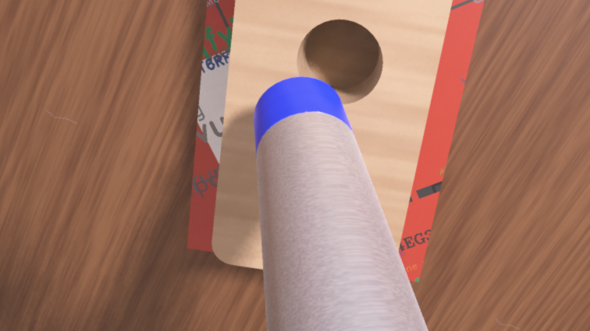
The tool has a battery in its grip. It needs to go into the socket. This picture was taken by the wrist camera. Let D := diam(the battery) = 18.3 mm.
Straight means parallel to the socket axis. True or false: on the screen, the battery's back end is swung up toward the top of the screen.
False
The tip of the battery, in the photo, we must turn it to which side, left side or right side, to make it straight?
right
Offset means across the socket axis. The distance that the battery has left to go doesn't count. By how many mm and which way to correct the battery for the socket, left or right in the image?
8.2 mm right
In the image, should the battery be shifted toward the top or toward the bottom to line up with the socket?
Toward the top
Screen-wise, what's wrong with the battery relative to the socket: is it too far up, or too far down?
It's too far down on the screen.
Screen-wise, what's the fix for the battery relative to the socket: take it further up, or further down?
Take it further up on the screen.
